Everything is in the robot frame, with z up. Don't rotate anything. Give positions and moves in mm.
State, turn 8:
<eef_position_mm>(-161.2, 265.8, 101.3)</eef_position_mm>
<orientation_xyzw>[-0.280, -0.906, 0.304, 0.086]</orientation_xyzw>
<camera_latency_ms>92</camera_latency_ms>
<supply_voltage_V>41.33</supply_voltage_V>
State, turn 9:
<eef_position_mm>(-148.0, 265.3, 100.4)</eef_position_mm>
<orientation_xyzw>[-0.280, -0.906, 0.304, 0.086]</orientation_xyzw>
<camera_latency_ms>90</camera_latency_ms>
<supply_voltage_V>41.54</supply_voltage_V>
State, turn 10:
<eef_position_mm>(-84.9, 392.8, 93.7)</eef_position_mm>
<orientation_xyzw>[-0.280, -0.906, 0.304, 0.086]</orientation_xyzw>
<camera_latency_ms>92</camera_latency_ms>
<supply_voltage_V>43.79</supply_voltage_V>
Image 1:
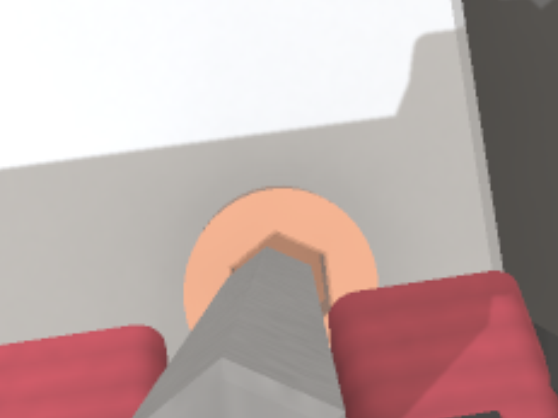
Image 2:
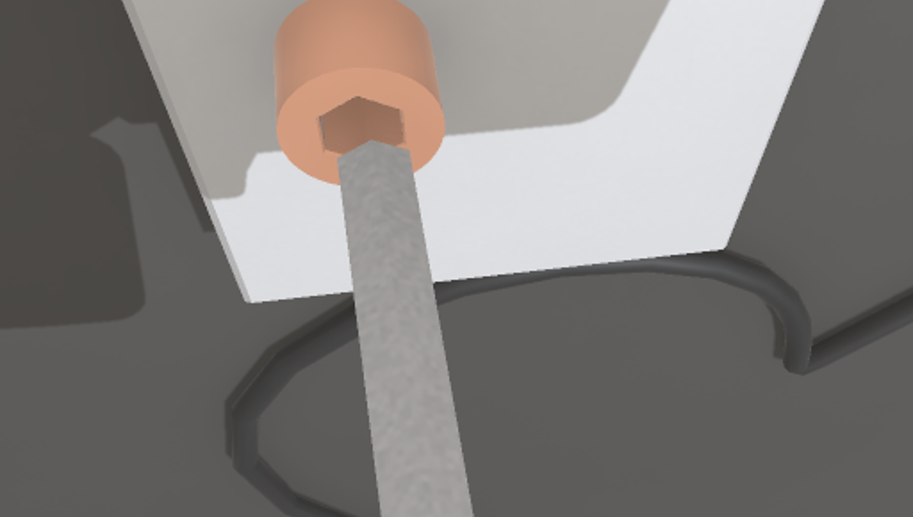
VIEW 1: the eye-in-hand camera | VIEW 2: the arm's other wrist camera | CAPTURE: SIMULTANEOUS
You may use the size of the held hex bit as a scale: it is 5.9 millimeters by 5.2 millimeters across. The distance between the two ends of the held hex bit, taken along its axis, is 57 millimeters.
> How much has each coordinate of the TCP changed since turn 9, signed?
(63.1, 127.5, -6.7)
